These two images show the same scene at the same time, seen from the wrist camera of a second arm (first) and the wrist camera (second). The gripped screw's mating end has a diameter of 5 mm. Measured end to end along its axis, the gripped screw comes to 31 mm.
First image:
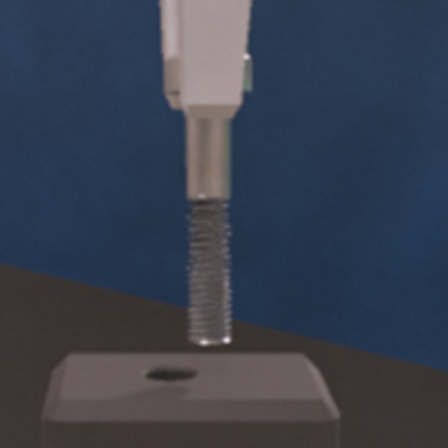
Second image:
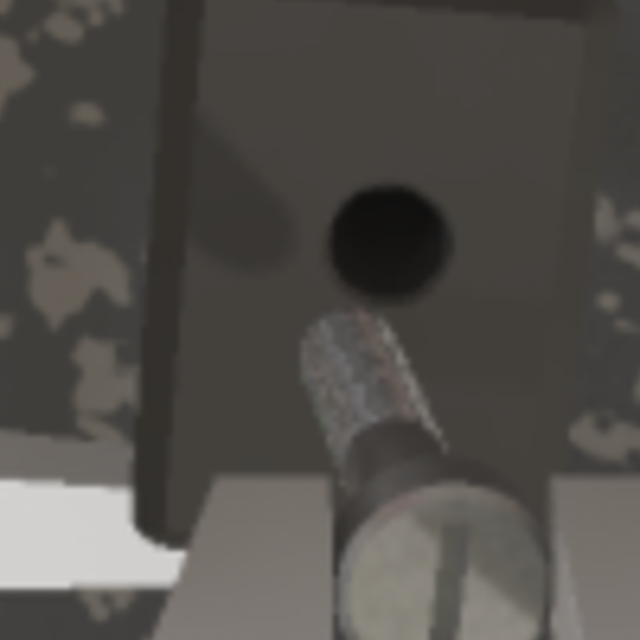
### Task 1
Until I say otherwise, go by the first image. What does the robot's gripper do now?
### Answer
Tilt the gripped screw's rear end 7° toward the viewer, pivoting on its leading end. Shift the gripped screw 4.6 mm to the left and 1.5 mm away from the viewer. Then slide it straight in.
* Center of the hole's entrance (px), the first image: (169, 373)
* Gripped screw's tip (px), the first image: (209, 342)
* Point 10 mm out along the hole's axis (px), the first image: (170, 288)
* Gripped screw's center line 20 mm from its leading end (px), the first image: (208, 160)
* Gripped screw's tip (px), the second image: (346, 352)
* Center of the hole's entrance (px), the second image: (386, 244)
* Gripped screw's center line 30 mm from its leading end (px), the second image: (444, 584)
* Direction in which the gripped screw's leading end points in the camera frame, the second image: [-0.14, -0.39, 0.91]
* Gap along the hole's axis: 4.2 mm
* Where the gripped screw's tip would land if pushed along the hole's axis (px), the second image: (346, 325)
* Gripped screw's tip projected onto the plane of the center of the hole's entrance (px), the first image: (208, 377)
